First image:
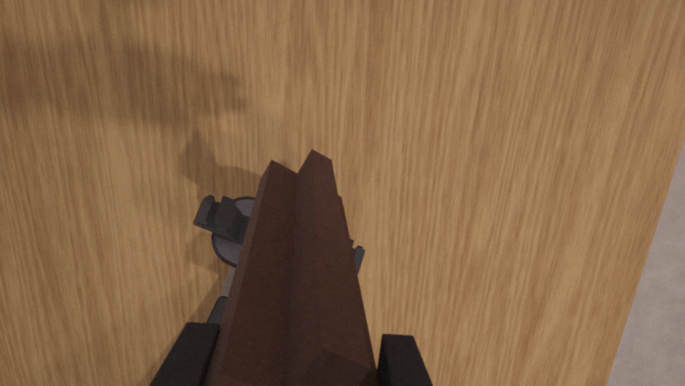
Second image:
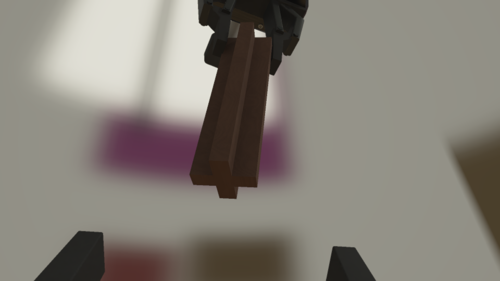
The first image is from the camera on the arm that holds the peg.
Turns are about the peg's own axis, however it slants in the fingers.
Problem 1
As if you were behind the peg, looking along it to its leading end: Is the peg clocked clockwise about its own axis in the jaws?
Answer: yes

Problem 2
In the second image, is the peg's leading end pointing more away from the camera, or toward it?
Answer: toward

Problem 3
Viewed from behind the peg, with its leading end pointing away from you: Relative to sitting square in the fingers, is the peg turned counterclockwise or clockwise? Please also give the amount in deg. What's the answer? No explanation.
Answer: clockwise, 25°

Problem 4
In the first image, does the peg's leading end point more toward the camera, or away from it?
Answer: away

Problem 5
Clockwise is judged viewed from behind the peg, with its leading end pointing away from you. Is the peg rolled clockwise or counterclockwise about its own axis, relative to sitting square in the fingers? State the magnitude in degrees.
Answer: clockwise, 25°
